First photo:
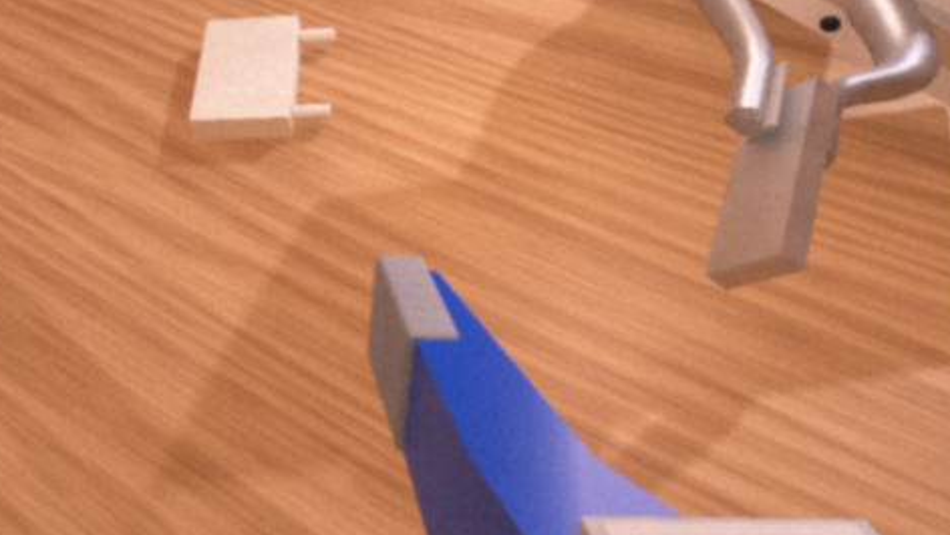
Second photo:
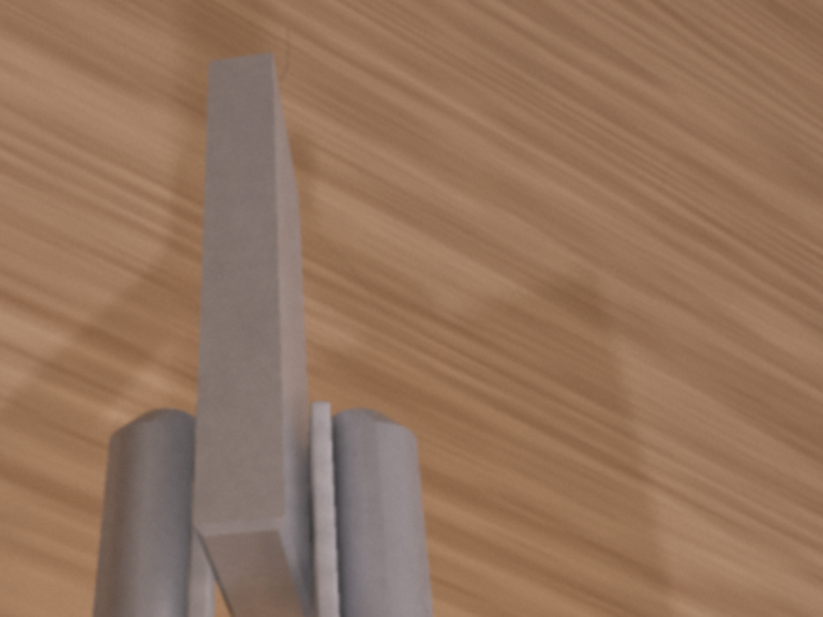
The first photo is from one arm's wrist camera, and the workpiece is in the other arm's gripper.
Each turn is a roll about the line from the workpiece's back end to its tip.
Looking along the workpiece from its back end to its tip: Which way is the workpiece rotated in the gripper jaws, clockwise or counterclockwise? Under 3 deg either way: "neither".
Counterclockwise
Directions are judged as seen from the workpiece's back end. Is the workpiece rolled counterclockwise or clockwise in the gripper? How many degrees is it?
9 deg counterclockwise
